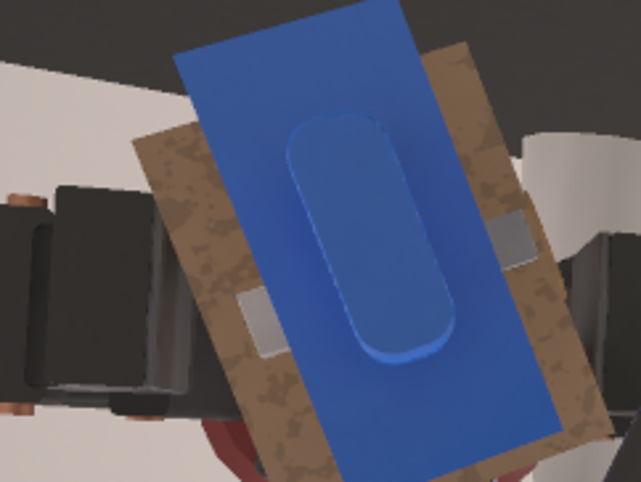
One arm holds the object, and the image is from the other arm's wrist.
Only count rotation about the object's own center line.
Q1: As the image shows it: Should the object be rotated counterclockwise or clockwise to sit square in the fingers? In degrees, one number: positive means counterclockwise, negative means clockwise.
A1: -24
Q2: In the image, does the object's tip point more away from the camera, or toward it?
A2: Toward
